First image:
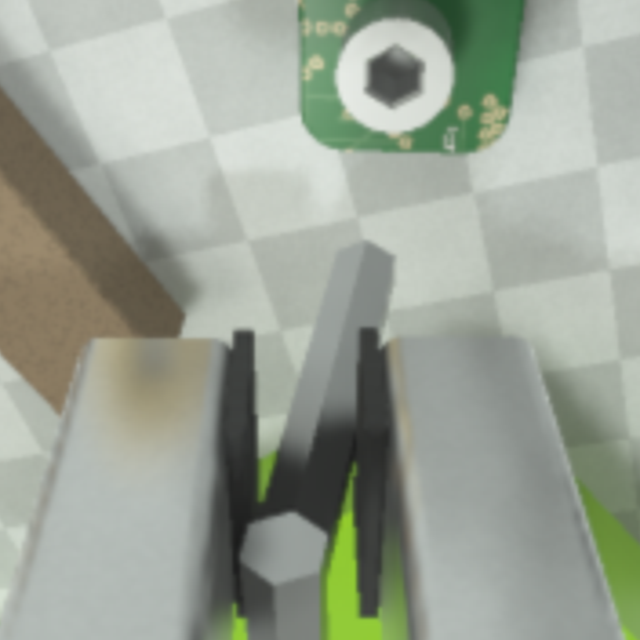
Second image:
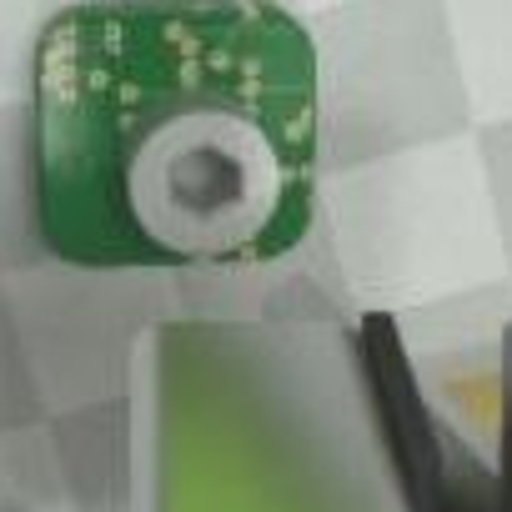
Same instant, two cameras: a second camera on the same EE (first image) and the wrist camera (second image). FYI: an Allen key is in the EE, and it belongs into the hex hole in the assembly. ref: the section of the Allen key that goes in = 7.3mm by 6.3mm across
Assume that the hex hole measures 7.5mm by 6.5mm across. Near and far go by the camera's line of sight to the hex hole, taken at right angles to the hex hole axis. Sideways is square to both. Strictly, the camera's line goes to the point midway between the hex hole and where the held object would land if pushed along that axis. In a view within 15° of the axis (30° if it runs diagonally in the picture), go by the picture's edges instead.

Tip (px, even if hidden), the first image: (366, 265)
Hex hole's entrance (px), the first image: (394, 77)
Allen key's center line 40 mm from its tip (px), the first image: (290, 554)
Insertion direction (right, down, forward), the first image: [0.10, -0.66, 0.74]
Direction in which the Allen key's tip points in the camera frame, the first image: [0.20, -0.70, 0.68]
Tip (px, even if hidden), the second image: (301, 314)
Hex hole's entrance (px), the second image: (205, 184)
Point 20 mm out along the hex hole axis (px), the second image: (236, 259)
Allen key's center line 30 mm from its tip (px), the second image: (467, 507)
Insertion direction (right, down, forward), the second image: [-0.10, -0.21, 0.97]
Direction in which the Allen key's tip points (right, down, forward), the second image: [-0.20, -0.14, 0.97]
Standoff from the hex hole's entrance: 40.3 mm
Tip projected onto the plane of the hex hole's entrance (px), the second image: (221, 147)
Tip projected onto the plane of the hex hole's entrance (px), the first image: (381, 105)
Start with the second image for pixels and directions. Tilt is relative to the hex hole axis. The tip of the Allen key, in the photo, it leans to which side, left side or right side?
left
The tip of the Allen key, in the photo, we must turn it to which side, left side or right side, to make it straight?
right
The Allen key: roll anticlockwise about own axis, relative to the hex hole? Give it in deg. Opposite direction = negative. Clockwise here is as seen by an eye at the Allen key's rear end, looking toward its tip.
0
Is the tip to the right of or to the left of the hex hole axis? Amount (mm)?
Right, 3.0 mm
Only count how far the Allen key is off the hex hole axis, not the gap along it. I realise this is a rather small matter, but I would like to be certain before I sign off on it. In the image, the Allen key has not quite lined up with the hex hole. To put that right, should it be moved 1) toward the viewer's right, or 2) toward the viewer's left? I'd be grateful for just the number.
2
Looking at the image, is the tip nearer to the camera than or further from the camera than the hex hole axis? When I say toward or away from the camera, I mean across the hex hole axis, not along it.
Nearer
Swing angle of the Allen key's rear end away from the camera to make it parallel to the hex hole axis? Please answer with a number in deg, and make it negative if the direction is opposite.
1
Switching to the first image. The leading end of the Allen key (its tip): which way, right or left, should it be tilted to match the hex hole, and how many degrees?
Left, 6°
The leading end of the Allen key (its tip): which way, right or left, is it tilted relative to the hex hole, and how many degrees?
Right, 6°
